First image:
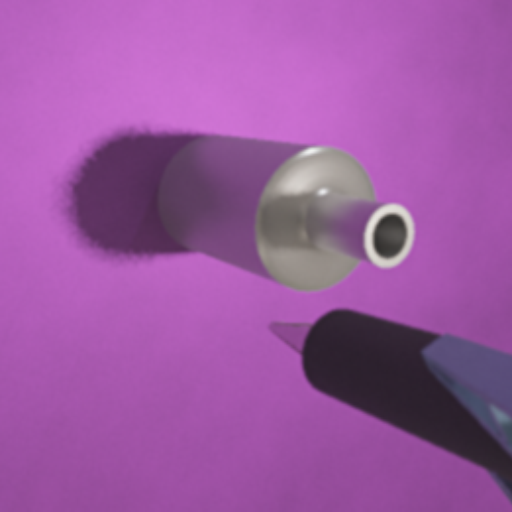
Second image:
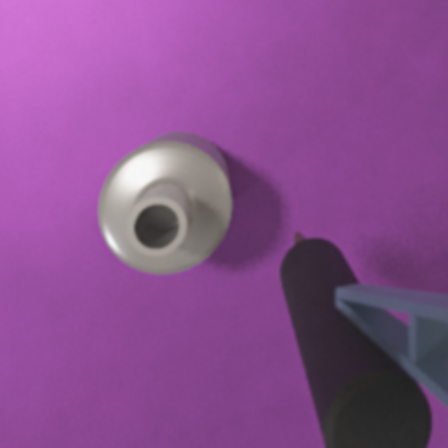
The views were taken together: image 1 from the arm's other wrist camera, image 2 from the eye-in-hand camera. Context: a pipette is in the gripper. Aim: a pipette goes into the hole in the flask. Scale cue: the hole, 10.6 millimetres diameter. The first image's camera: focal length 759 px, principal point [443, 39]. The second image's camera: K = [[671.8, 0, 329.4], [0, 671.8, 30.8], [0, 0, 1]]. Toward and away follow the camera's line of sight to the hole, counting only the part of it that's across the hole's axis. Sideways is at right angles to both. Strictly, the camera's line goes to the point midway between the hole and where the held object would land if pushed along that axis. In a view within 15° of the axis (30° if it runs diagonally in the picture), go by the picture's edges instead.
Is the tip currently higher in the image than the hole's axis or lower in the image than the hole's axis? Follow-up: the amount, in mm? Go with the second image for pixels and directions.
Lower, 2.7 mm
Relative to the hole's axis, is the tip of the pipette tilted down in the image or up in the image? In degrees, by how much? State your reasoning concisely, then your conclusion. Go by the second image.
Tip at [298, 235]
50 mm back along its center line: [335, 323]
If it were straight, that would be at [332, 293]
The difference has a component of 30.5 px down in the image
At about 6.13 px/mm, that's 30.5 / 6.13 = 5.0 mm
Its tail end leans asin(5.0 / 50) = 6° that way, so its tip points up in the image
=> Up, 6°
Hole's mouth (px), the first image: [390, 235]
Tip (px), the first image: [271, 326]
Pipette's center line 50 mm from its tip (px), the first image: [424, 382]
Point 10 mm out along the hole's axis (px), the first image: [418, 242]
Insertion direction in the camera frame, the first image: [-0.67, 0.04, 0.74]
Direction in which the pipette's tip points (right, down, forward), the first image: [-0.63, 0.13, 0.77]
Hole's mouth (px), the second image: [156, 226]
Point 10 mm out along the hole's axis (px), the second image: [152, 234]
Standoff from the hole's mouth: 1.5 mm
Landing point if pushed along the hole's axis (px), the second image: [297, 233]
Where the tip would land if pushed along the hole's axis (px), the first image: [267, 324]
